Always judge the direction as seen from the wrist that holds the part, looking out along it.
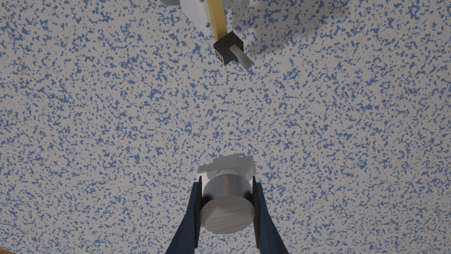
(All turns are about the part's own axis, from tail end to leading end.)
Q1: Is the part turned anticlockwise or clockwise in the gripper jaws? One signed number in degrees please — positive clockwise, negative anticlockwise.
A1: -12
